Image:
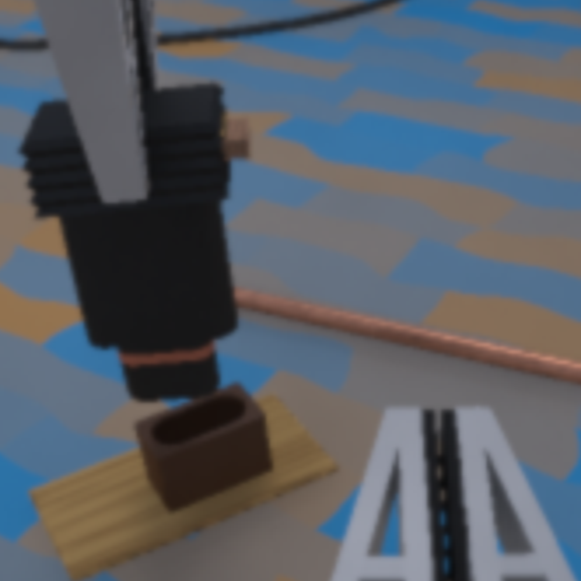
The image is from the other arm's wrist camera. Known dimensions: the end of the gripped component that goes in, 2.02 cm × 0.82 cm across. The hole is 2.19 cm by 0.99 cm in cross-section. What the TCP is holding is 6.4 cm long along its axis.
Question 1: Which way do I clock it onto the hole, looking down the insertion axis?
Counterclockwise
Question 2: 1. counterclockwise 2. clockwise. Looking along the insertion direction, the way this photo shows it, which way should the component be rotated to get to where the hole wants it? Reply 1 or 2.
1
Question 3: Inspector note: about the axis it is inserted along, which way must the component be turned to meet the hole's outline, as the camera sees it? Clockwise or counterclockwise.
counterclockwise
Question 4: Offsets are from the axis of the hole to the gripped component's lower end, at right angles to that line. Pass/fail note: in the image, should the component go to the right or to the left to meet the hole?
To the right
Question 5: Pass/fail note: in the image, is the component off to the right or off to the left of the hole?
Off to the left
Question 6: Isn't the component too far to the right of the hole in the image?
No
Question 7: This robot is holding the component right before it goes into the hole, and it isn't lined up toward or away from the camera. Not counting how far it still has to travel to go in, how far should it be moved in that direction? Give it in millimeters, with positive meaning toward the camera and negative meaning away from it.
-3 mm
